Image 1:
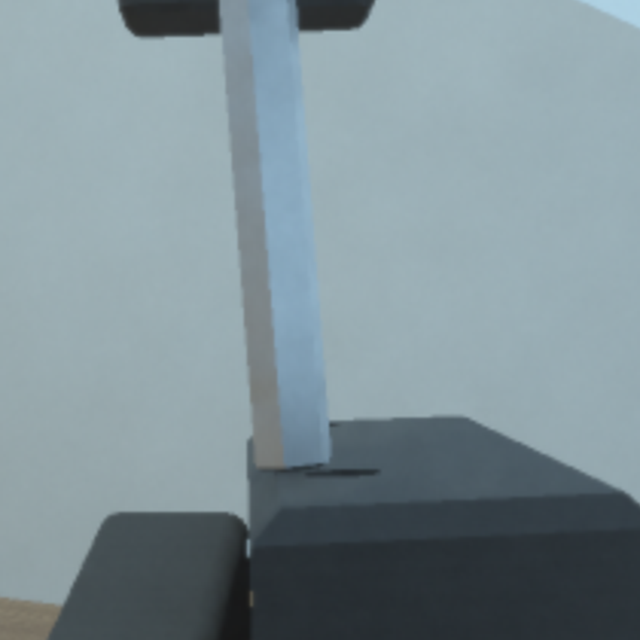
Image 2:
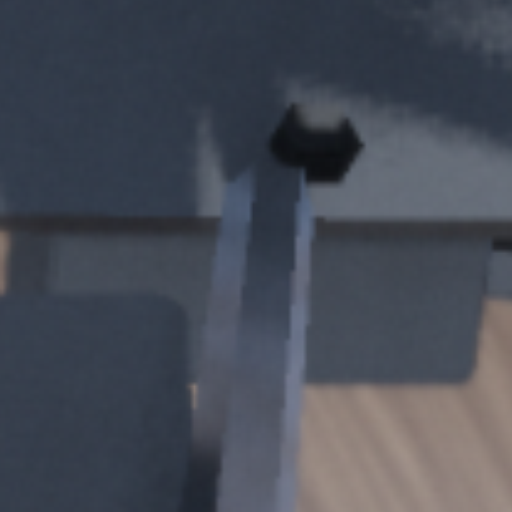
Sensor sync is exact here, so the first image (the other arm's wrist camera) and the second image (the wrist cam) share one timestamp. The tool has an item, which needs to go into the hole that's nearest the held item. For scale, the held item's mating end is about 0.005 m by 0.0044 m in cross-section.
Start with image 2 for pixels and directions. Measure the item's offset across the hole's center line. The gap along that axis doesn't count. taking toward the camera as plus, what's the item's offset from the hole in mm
-3 mm
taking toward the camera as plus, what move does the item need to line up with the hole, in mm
+3 mm
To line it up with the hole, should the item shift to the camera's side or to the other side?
the camera's side
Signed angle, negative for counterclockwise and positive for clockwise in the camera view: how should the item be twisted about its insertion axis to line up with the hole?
-15°
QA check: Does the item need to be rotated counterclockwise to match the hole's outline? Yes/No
Yes
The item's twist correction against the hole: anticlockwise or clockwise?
The twist correction is anticlockwise.
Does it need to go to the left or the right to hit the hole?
right
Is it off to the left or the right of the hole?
left
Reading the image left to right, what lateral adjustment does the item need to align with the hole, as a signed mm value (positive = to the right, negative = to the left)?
+2 mm
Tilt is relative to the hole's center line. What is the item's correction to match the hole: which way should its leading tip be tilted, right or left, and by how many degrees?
Right, 2 degrees
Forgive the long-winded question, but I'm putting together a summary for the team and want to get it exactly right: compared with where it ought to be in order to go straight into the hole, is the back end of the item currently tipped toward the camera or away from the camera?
Away
